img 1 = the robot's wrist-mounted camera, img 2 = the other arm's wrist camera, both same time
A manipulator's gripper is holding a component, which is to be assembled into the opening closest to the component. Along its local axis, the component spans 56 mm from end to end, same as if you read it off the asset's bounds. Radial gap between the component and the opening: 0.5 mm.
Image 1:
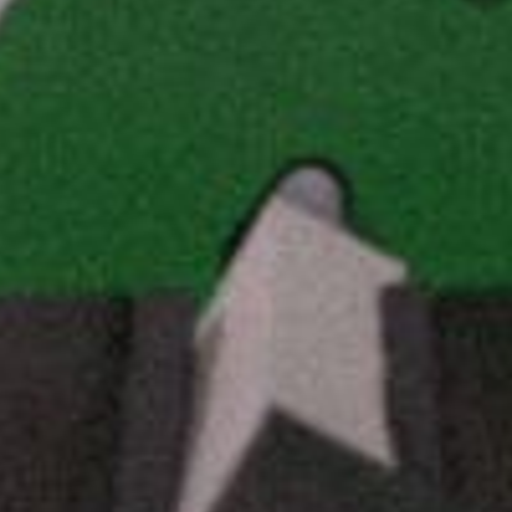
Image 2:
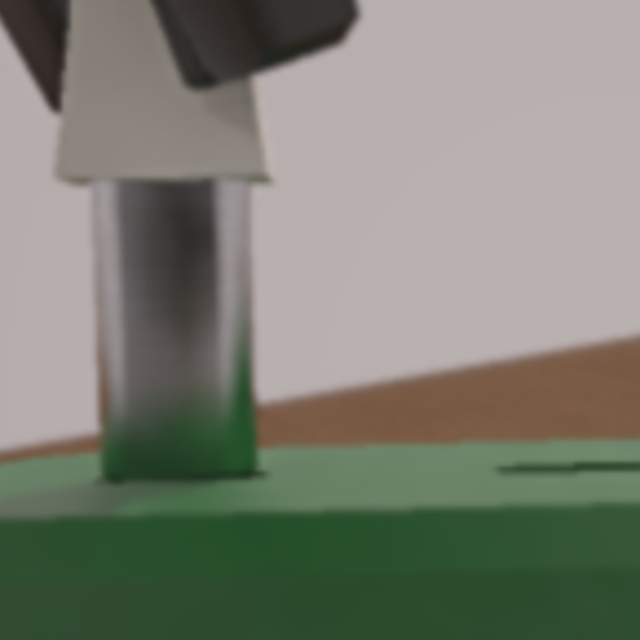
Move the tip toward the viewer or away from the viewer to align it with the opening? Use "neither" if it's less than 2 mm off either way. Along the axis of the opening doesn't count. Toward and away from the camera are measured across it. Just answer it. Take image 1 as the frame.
neither
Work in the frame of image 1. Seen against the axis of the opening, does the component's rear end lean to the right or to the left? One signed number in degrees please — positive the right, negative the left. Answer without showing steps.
0
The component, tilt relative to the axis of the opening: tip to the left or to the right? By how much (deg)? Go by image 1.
0°
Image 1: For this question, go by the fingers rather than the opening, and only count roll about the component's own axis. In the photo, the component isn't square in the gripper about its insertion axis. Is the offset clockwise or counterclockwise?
Clockwise
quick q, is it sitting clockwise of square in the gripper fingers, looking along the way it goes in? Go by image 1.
yes
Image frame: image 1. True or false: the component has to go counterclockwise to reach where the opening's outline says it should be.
False.
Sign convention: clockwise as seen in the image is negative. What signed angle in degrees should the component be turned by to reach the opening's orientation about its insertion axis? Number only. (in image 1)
-7
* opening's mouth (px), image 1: x=287, y=230
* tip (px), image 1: x=290, y=234
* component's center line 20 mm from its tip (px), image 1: x=283, y=382
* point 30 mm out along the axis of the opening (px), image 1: x=271, y=481
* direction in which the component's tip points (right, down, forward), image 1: [-0.02, -0.09, 1.00]
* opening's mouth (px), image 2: x=182, y=477
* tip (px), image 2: x=180, y=474
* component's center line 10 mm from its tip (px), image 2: x=172, y=252
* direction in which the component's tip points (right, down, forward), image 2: [0.02, 1.00, 0.06]
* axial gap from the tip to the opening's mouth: 0 mm
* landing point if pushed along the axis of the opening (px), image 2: x=180, y=477
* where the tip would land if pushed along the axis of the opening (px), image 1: x=290, y=233
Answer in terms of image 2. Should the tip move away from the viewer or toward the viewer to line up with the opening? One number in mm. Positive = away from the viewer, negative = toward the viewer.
0
